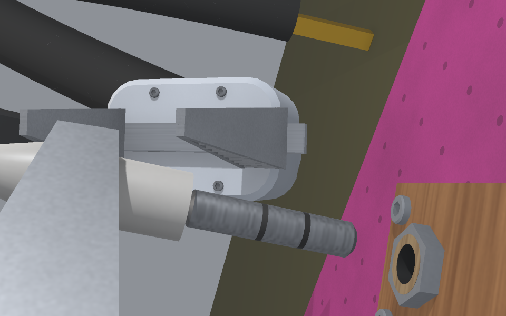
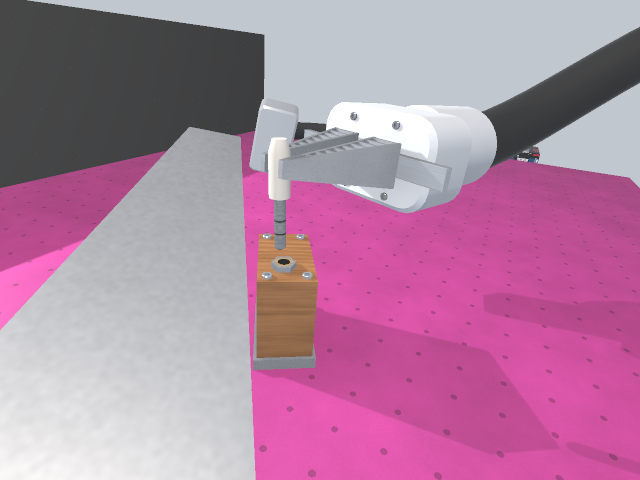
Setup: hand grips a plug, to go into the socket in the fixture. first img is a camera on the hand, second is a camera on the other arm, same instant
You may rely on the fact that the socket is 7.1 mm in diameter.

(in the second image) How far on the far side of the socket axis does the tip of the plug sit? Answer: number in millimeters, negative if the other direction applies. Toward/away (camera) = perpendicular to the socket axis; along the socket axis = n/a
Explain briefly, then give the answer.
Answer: The second image: leading end at (280, 248), socket at (283, 261)
The first image: leading end at (351, 240), socket at (405, 264)
Let g be the gap along the axis, d the offset away from the second image's camera, and s the offset to the right in the second image
s ≈ -2.3 mm
In the second image it looks 7.6 mm out along the axis: 0.88 g + 0.48 d = 7.6
In the first image it looks 9.6 mm out along the axis: 0.9 g - 0.43 d + 0.05 s = 9.6
Solving: g = 9.8 mm, d = -2.1 mm
Answer: -2.1

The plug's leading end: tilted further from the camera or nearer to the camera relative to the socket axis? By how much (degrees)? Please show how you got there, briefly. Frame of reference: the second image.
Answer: Leading end at (280, 248)
50 mm back along its center line: (279, 159)
If it were straight, that would be at (282, 160)
The difference has a component of 0.9 px further from the camera
At about 0.49 px/mm, that's 0.9 / 0.49 = 1.8 mm
Its back end leans asin(1.8 / 50) = 2° that way, so its leading end points nearer to the camera
Answer: Nearer, 2°
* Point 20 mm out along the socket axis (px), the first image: (296, 246)
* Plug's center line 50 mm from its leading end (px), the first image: (62, 181)
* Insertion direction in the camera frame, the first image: [0.97, 0.18, 0.17]
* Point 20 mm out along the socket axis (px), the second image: (285, 230)
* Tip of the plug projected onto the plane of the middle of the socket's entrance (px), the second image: (279, 263)
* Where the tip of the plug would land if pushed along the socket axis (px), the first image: (403, 249)
